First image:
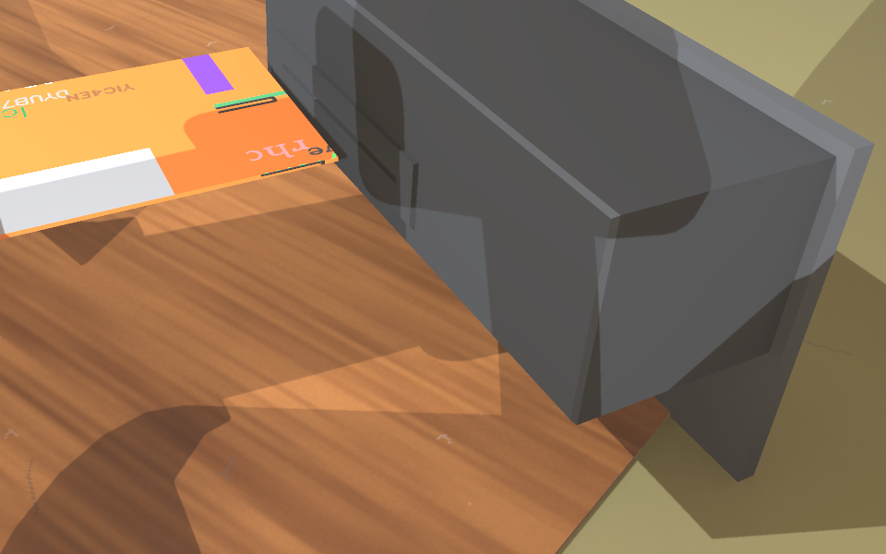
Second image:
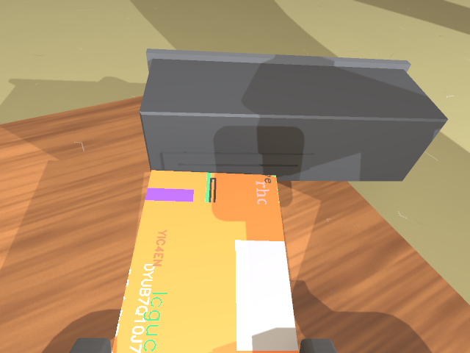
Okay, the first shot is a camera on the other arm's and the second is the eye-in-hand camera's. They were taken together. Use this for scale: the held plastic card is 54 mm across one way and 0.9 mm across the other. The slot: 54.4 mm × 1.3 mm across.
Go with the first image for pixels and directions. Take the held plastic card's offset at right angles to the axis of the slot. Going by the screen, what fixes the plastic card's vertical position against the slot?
Bring it lower

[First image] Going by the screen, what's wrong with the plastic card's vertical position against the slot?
It's high

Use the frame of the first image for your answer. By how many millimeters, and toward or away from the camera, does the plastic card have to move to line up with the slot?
10 mm toward the camera.

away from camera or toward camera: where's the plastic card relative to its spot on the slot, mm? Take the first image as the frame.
away from camera, 10 mm

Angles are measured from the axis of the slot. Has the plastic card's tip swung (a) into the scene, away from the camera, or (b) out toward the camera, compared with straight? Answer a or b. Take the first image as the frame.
b

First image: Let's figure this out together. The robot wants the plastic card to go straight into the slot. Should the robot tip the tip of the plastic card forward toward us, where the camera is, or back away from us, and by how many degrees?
Back away from us, 4 degrees.
